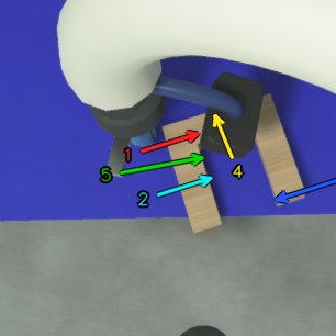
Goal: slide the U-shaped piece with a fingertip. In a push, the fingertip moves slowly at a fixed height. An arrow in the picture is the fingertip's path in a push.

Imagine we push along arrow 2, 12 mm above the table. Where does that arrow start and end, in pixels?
From [158, 194] to [210, 178]

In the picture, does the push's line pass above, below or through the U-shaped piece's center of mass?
Below it

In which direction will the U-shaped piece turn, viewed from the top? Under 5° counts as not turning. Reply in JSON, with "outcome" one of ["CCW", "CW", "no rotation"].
{"outcome": "CCW"}
